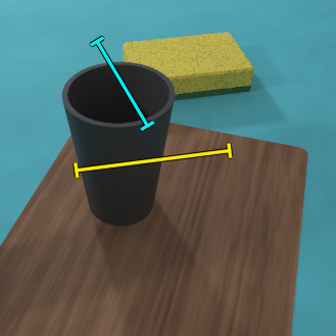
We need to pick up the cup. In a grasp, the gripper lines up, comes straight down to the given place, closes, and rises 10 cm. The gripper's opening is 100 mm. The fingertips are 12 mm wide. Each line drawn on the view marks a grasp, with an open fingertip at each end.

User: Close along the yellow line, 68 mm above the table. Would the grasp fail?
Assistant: Yes
